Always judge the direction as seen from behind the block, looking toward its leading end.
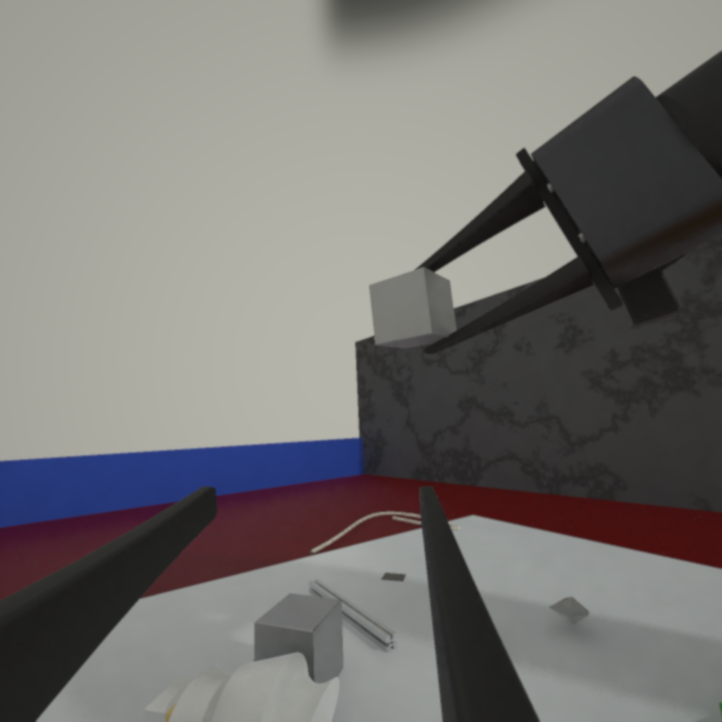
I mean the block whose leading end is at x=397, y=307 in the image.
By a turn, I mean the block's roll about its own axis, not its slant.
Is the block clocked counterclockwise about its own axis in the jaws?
yes
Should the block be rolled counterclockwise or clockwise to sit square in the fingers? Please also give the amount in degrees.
18° clockwise
